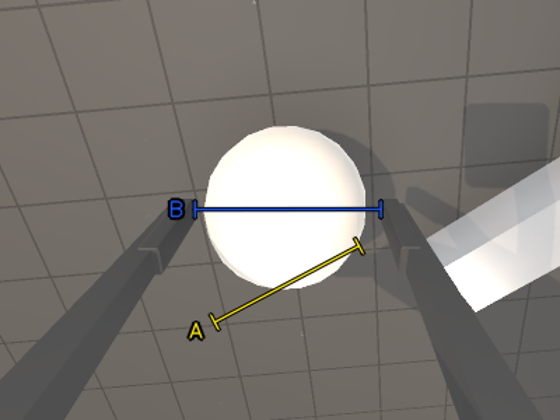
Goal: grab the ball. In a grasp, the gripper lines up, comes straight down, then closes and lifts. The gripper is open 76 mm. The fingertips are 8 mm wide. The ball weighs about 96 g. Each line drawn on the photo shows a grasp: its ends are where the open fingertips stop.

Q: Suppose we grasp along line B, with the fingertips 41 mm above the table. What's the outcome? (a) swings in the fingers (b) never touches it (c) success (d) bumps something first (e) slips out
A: c
